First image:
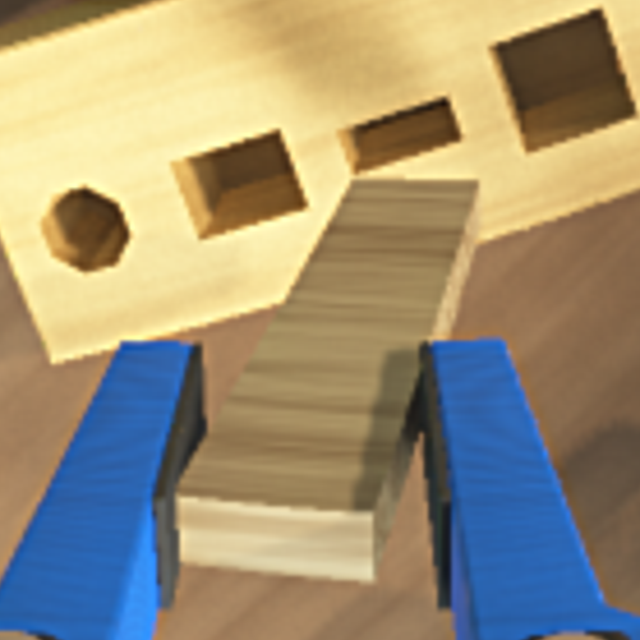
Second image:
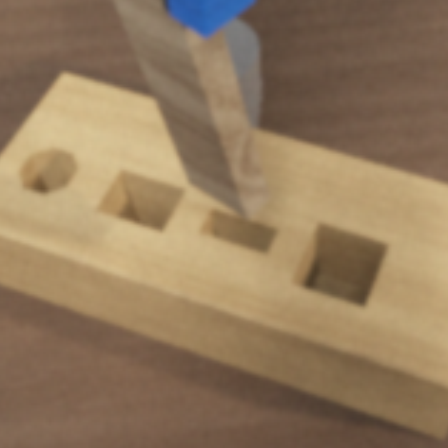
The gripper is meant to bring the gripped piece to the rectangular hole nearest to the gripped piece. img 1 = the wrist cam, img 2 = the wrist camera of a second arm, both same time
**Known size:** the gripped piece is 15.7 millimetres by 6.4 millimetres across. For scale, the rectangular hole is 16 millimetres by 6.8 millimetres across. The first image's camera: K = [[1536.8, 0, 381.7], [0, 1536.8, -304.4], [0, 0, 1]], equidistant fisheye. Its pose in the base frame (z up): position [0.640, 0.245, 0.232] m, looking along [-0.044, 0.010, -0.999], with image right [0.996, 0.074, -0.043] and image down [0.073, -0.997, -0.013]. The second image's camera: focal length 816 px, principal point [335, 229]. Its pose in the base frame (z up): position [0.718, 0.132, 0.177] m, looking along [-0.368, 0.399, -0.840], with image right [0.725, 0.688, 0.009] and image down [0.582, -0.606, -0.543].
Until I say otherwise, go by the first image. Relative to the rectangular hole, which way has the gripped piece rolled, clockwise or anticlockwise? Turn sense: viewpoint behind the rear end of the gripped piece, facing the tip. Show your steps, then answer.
Across its tip, its midline runs from [353, 200] to [480, 205]
Matched to the rectangular hole, that would run from [357, 219] to [476, 186]
So it's rolled about 19° clockwise
Final answer: Clockwise
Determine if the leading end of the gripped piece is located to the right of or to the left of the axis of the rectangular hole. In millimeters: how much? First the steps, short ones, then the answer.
Tip at [416, 203], rectangular hole at [399, 136]
Gap along the axis ≈ 20.5 mm
Pushed straight in, it lands at [419, 156]
Its miss has a component of 21.9 px to the right
Scale that way ≈ 7.38 px/mm
Offset = 21.9 / 7.38 = 3.0 mm
Final answer: Right, 3.0 mm
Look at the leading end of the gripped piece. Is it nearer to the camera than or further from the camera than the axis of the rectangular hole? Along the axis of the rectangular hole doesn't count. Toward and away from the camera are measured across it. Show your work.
The first image: tip at [416, 203], rectangular hole at [399, 136]
The second image: tip at [229, 190], rectangular hole at [238, 230]
Let g be the gap along the axis, d the offset away from the first image's camera, and s the offset to the right in the first image
s ≈ 3.0 mm
In the first image it looks 8.1 mm out along the axis: 0.27 g + 0.96 d - 0.02 s = 8.1
In the second image it looks 8.0 mm out along the axis: 0.55 g - 0.47 d - 0.69 s = 8.0
Solving: g = 20.6 mm, d = 2.7 mm
Final answer: Further
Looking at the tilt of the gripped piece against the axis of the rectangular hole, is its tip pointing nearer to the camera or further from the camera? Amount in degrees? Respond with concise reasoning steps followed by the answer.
If it were straight, the gripped piece would be seen about 18° from end-on
It's seen about 22° from end-on
Its rear end leans 22 - 18 = 4° further from the camera, so its tip points nearer to the camera
Final answer: Nearer, 4°
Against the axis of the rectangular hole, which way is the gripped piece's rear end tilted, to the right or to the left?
Left
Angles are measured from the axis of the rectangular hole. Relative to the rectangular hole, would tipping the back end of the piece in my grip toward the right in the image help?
Yes
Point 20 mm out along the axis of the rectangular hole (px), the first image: [394, 179]
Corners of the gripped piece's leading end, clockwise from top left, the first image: [353, 176], [480, 180], [480, 229], [354, 224]
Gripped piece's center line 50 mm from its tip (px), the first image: [340, 383]
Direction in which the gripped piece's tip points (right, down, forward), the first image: [0.16, -0.03, 0.99]
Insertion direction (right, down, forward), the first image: [0.04, 0.01, 1.00]
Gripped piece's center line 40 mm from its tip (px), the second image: [172, 28]
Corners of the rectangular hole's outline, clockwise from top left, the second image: [211, 208], [279, 229], [267, 254], [198, 232]
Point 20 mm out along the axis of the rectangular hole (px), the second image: [229, 175]
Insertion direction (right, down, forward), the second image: [-0.01, 0.54, 0.84]
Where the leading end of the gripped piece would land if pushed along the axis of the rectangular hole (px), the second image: [238, 246]
